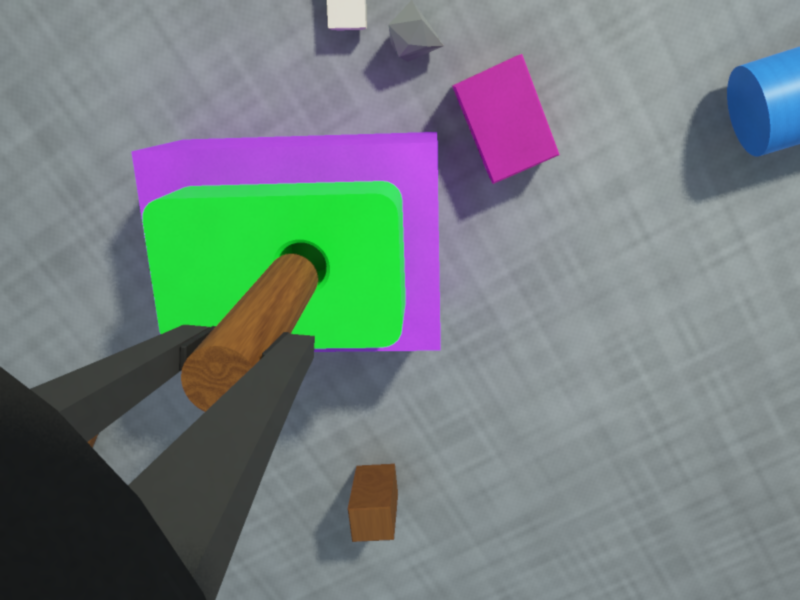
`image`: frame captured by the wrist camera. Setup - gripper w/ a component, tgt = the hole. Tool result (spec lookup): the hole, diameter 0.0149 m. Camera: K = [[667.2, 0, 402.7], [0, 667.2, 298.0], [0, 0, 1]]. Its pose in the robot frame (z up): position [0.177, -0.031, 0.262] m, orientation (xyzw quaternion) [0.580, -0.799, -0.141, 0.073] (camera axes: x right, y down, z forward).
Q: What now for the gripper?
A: It's lined up and straight, so guide it straight in.
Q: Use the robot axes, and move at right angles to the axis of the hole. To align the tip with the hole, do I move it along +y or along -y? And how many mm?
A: -y, 0.2 mm
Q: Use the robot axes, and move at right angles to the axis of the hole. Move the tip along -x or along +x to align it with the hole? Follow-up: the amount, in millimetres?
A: -x, 0.1 mm
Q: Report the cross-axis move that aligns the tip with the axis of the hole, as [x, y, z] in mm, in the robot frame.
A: [-0.1, -0.2, 0.0]
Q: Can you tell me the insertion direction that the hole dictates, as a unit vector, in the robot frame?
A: [0.00, 0.00, -1.00]
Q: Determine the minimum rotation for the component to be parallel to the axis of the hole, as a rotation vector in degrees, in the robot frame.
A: [0, 0, 0]
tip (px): x=292, y=278
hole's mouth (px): x=301, y=267
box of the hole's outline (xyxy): [276, 243, 326, 291]
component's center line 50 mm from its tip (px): x=244, y=345
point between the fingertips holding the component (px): x=250, y=339
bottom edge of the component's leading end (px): x=293, y=302
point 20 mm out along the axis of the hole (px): x=287, y=287
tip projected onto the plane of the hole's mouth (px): x=300, y=267
